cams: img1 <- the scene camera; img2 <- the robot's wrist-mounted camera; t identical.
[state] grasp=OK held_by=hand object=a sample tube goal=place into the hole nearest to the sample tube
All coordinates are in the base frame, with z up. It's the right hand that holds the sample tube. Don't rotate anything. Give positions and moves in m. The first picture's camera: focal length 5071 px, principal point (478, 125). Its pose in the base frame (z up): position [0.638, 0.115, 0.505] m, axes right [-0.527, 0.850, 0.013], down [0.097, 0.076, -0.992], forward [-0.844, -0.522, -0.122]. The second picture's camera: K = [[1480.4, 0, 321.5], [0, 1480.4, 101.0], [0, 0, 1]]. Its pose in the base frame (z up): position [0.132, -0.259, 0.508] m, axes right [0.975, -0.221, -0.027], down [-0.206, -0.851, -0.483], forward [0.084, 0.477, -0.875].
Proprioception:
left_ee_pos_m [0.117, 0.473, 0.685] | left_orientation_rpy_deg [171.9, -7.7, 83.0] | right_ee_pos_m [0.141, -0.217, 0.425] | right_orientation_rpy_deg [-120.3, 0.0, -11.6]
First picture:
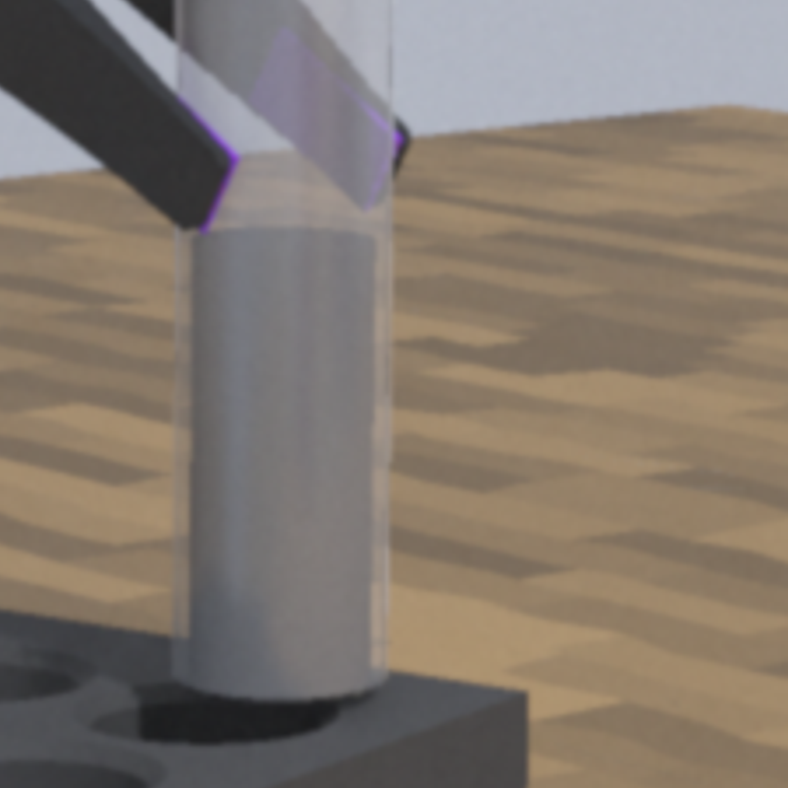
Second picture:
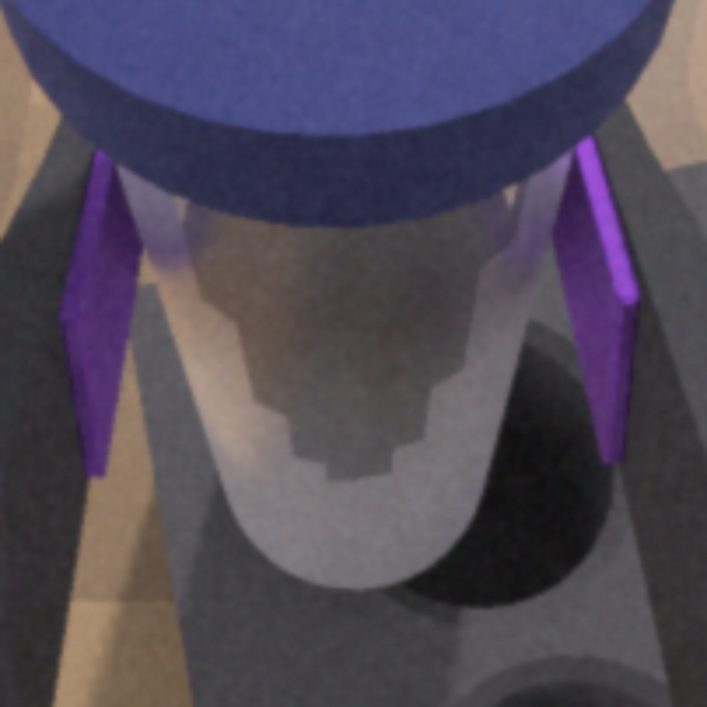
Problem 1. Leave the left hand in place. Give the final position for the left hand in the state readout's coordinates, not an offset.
[0.117, 0.473, 0.685]
